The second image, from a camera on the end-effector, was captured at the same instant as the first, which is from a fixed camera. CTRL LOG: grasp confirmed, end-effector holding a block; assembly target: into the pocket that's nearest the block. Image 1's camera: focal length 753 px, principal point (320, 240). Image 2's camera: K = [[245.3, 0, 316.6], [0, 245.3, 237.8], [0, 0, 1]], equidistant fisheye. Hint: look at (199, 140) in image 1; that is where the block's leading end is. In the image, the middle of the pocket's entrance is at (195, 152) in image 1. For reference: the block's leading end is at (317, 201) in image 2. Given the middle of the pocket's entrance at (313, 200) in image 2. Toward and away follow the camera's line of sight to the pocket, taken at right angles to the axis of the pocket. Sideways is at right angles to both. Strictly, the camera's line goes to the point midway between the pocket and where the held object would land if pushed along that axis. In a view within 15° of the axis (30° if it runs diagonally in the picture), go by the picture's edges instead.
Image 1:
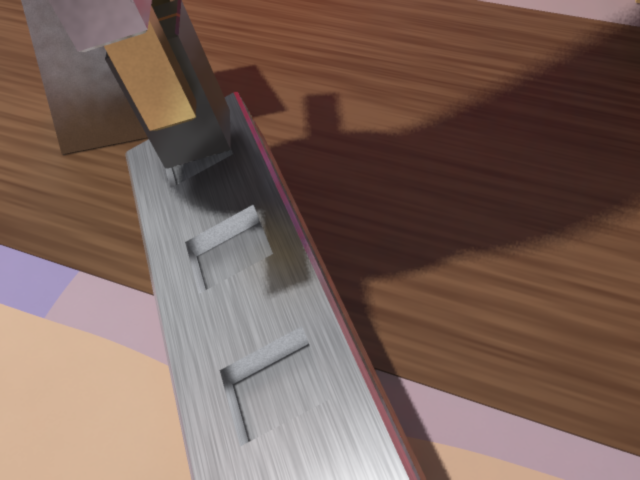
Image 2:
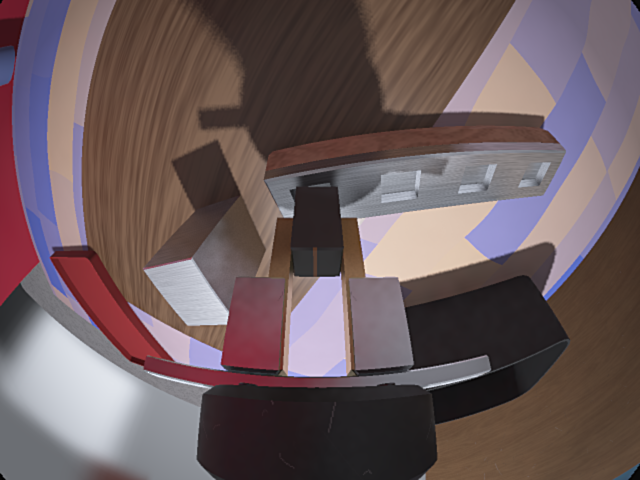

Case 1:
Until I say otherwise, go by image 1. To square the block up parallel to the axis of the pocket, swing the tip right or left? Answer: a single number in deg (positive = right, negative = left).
+6
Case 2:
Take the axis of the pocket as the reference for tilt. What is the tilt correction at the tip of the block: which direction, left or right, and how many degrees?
Right, 6°
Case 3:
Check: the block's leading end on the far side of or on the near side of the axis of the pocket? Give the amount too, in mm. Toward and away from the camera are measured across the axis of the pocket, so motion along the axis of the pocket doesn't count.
2.8 mm to the near side
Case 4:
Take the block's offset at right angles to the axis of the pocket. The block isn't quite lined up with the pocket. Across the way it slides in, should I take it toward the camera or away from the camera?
away
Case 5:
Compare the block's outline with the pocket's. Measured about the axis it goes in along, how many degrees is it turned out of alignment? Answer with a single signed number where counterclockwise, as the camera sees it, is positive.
-12 degrees
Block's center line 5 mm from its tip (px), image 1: (192, 126)
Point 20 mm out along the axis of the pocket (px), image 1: (159, 100)
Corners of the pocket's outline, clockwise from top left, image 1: (160, 150), (218, 118), (232, 154), (170, 188)
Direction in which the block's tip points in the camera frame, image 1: [0.27, 0.68, 0.69]
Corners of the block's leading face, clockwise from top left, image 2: (297, 186), (336, 186), (334, 214), (299, 214)
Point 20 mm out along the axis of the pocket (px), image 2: (314, 231)
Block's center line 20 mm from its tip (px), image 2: (317, 231)
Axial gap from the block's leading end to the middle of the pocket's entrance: 4.4 mm
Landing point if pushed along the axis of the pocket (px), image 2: (316, 194)
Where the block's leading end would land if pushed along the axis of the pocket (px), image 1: (206, 151)
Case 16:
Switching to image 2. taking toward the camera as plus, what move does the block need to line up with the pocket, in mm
-3.7 mm
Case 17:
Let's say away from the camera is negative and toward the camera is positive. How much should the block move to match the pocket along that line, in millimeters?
-3.7 mm
